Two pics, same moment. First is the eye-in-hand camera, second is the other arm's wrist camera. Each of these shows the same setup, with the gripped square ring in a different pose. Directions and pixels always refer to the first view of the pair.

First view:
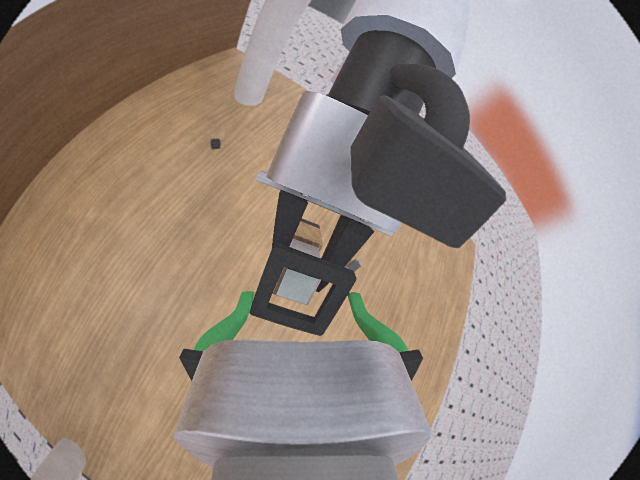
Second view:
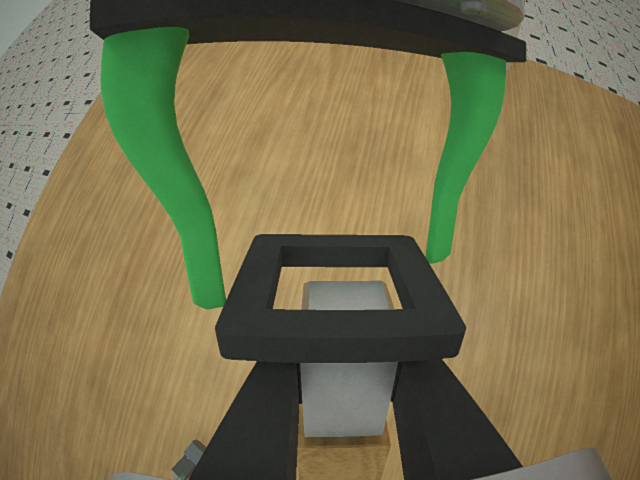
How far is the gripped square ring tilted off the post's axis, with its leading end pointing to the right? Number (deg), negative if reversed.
+0.6
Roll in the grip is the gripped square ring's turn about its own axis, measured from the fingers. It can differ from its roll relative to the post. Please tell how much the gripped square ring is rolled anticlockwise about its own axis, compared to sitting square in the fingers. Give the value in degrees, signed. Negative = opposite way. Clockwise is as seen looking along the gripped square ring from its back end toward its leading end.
-21.3
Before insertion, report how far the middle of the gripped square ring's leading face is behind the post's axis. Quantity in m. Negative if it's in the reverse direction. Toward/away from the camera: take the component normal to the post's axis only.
+0.0024
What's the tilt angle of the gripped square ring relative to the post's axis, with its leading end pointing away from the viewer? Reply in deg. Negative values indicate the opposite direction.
0.0
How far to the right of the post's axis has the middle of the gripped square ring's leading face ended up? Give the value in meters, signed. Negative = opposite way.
+0.0021
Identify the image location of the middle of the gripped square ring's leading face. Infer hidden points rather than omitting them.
[300, 291]

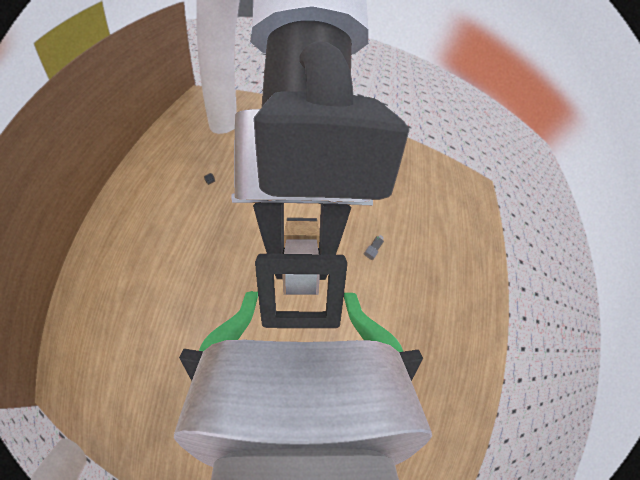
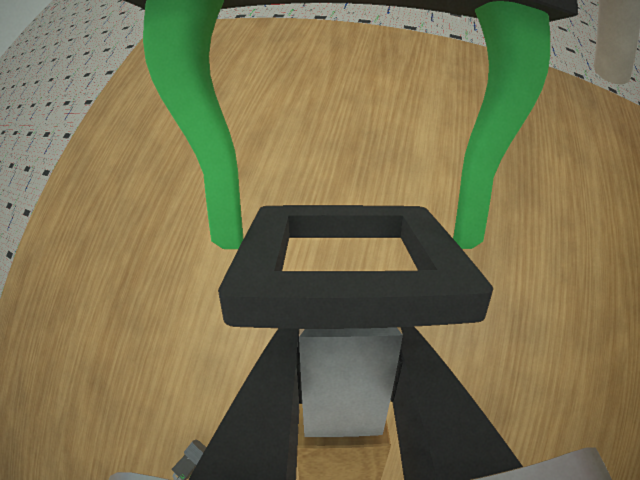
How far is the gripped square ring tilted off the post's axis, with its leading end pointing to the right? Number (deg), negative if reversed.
0.0
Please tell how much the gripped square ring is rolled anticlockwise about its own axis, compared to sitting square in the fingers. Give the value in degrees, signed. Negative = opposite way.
0.0
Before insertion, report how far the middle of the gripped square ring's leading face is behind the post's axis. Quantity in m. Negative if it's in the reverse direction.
0.0000
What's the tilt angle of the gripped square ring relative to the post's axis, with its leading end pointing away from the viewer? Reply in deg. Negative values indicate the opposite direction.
0.0
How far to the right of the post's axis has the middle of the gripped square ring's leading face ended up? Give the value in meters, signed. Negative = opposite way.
0.0000
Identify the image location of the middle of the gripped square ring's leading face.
[301, 291]
